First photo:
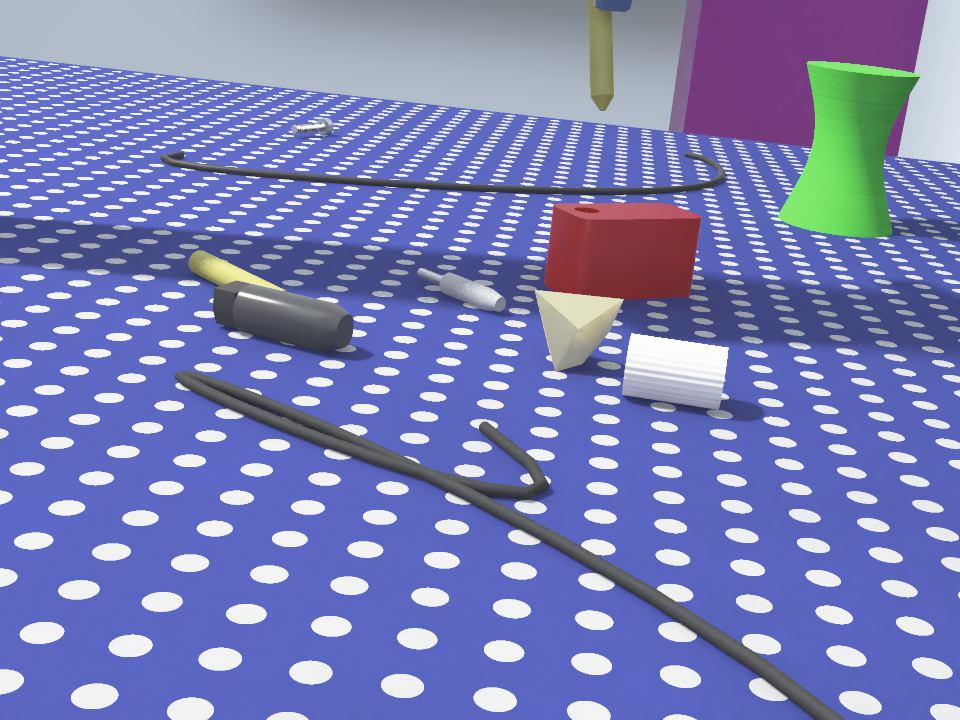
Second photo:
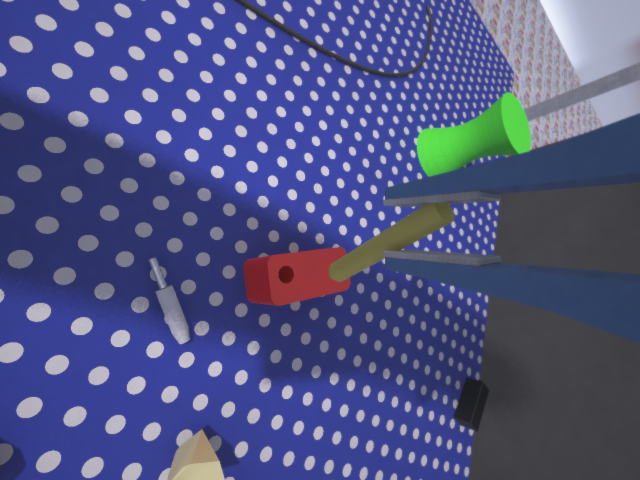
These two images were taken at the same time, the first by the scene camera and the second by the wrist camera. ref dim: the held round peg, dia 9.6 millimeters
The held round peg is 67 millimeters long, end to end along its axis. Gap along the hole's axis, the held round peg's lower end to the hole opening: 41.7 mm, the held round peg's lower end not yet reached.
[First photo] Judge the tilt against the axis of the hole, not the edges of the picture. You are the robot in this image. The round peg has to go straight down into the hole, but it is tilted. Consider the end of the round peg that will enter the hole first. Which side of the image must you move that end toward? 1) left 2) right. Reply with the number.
1

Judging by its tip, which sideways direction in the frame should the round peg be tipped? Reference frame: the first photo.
Left

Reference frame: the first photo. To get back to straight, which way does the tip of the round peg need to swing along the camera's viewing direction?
Away from the camera

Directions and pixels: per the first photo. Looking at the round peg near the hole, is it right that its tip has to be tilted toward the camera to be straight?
No

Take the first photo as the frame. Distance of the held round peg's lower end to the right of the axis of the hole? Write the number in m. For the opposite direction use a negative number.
0.0014

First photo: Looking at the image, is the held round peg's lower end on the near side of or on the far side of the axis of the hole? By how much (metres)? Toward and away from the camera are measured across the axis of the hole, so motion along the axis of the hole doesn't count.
0.0014 m to the near side

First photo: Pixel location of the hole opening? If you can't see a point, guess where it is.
[587, 210]

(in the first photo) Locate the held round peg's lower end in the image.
[602, 110]

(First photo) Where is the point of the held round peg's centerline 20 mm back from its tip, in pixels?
[601, 61]

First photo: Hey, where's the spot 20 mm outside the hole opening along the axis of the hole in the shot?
[592, 162]

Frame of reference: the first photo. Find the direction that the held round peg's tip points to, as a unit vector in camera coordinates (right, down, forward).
[0.03, 1.00, 0.04]

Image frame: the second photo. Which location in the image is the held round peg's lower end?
[330, 276]

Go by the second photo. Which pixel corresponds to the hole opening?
[286, 274]

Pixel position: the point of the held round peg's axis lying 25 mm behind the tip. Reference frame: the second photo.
[363, 256]

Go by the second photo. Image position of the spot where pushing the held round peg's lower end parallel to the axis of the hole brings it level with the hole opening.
[287, 277]

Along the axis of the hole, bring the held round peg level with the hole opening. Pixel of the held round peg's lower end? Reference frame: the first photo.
[590, 211]
